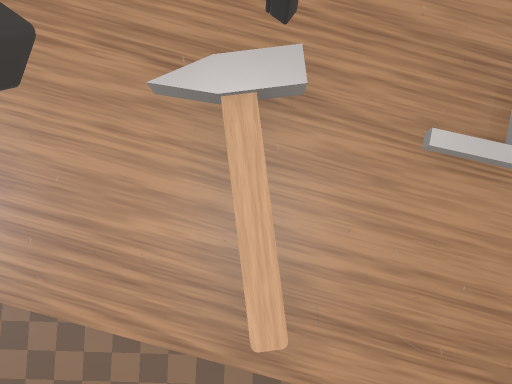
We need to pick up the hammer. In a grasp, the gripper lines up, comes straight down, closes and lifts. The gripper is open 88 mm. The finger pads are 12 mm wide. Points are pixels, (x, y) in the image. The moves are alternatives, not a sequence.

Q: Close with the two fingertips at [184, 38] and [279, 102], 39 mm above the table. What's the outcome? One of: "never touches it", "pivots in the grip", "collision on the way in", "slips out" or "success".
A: never touches it

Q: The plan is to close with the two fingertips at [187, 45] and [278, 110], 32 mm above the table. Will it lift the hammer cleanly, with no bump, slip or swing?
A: No
